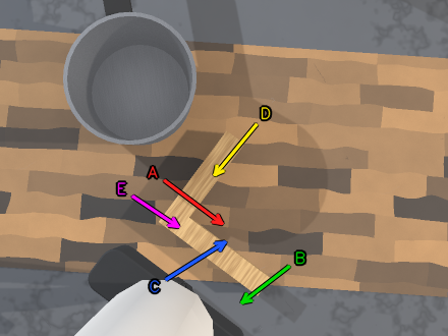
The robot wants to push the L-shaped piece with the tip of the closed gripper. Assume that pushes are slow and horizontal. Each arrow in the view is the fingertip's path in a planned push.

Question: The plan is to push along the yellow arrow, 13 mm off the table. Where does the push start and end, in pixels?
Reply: From [256, 124] to [215, 174]

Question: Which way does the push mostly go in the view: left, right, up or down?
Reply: down

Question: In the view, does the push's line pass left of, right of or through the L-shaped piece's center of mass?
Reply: Left of it

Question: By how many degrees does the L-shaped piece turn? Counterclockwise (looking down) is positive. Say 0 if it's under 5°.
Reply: 10
